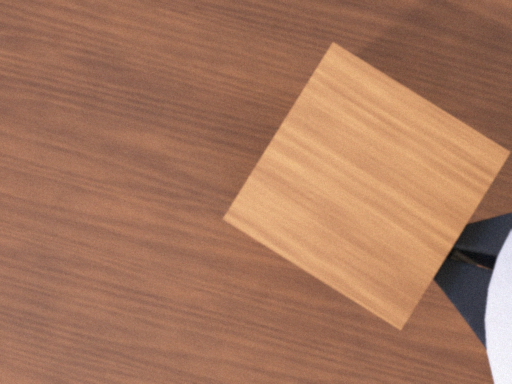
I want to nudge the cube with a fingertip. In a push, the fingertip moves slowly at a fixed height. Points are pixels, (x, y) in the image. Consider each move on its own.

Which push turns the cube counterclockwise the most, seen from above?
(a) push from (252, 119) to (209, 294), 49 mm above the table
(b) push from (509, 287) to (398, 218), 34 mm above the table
(a)

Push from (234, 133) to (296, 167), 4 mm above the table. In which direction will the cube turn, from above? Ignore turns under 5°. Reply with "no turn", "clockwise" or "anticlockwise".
no turn

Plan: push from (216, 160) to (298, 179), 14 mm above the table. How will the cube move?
It slides along with almost no turn.

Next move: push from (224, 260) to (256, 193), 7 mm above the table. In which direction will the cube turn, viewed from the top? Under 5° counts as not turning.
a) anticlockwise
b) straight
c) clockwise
c

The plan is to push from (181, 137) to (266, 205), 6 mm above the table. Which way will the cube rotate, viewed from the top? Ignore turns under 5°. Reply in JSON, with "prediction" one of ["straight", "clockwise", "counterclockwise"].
{"prediction": "counterclockwise"}

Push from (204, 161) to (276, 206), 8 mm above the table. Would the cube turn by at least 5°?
Yes.
